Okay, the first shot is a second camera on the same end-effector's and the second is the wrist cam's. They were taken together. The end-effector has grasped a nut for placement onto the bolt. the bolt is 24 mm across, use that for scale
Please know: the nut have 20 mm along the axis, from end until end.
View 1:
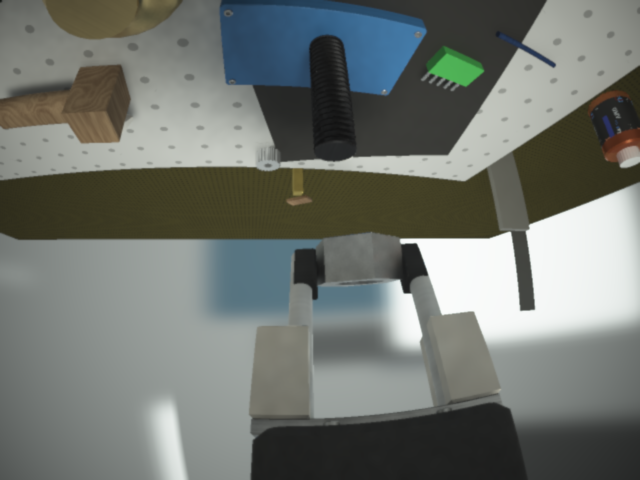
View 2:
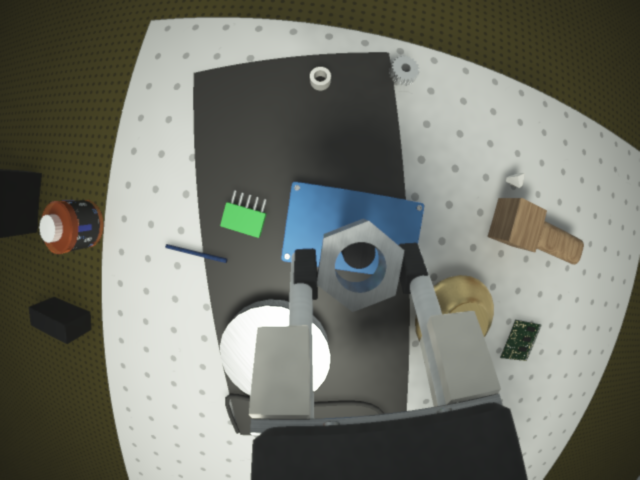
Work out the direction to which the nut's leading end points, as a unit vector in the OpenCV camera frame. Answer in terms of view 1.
[-0.05, -0.98, 0.21]
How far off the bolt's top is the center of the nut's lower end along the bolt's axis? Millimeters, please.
49 mm
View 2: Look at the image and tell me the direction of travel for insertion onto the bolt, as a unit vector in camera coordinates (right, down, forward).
[0.01, -0.12, 0.99]
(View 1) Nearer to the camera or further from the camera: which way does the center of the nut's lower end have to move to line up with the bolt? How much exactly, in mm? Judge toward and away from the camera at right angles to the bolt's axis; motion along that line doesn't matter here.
5 mm nearer
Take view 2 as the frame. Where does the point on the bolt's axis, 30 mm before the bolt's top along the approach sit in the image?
(365,260)
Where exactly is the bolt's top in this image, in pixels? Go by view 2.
(359,252)
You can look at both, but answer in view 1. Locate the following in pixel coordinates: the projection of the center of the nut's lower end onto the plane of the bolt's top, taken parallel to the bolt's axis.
(349,156)
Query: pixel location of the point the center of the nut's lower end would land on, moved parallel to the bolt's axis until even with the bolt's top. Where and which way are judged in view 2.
(348,247)
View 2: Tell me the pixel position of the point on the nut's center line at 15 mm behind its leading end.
(359,265)
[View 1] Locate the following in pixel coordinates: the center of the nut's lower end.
(356,242)
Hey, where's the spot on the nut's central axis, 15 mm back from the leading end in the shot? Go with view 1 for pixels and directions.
(358,272)
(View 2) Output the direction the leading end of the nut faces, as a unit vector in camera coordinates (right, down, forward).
[0.01, -0.12, 0.99]
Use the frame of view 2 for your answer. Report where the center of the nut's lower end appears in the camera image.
(356,259)
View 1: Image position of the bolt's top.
(335,152)
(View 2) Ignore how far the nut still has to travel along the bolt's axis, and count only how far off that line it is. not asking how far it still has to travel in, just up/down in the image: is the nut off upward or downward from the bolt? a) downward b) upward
b
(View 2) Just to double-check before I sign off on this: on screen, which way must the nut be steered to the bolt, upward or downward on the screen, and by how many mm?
Downward, 4 mm
